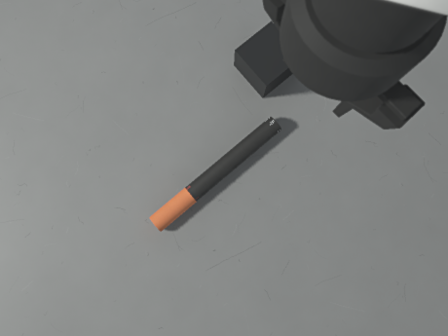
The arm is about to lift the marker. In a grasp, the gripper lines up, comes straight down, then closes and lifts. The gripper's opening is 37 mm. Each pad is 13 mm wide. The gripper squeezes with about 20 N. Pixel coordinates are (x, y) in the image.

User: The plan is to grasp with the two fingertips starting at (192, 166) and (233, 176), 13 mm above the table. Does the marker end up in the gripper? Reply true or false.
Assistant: false
